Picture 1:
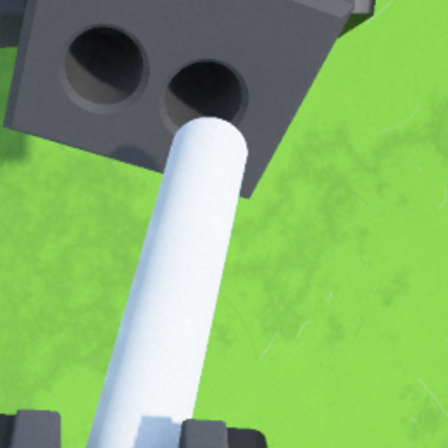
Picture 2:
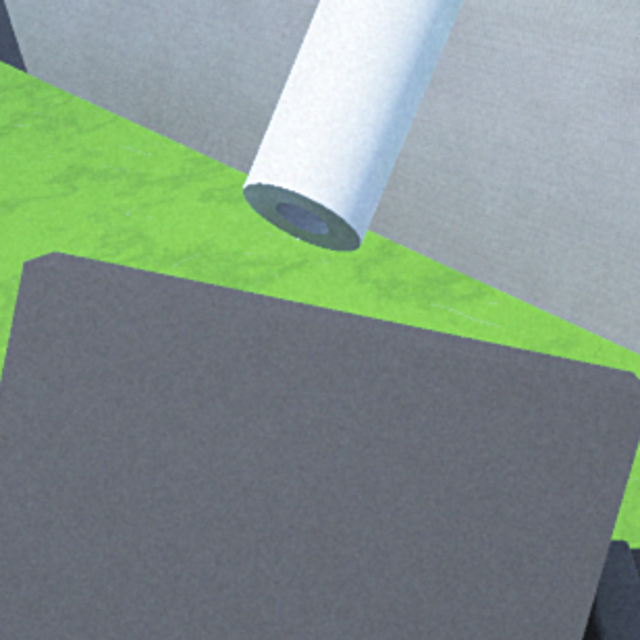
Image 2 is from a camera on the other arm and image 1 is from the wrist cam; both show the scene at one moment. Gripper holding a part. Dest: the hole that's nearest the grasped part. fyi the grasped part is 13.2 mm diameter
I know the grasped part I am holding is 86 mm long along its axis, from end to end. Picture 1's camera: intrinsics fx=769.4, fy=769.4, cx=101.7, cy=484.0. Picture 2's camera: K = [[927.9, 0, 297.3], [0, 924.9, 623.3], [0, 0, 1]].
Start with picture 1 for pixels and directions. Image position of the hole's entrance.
[203, 102]

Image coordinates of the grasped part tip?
[209, 151]

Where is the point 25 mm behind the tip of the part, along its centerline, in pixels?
[183, 254]

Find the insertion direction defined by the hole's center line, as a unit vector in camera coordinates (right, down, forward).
[0.06, -0.85, 0.52]

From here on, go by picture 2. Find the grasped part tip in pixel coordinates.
[302, 219]

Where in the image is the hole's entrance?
[284, 341]

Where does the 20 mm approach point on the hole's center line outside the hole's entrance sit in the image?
[331, 142]

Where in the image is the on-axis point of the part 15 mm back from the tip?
[360, 79]

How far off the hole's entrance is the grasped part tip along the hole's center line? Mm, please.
12.5 mm

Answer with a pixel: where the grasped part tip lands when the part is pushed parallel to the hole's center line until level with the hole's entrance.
[273, 340]

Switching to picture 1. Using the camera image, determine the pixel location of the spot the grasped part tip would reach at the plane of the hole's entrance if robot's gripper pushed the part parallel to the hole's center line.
[208, 109]

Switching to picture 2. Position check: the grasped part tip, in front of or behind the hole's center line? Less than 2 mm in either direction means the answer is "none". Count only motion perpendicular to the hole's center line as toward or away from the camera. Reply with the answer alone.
none

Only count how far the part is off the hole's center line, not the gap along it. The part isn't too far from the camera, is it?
Yes, it is.

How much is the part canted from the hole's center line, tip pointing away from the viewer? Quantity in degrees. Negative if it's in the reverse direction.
-3

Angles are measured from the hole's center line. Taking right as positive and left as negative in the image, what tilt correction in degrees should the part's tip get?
9°

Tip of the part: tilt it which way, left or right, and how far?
9° to the right
